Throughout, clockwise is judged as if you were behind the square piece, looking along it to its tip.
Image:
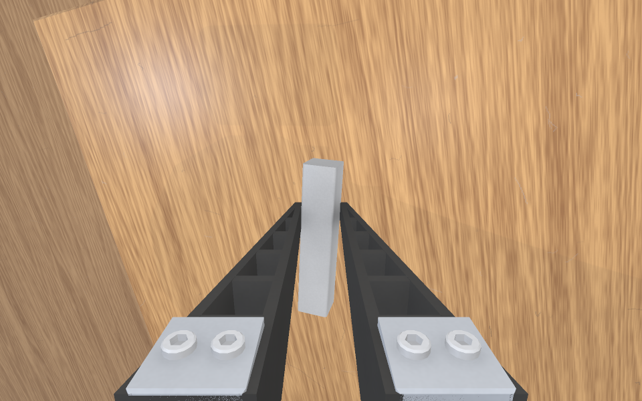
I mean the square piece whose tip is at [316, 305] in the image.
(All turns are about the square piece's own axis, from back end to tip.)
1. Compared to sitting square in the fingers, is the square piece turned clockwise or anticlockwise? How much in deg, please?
17° clockwise
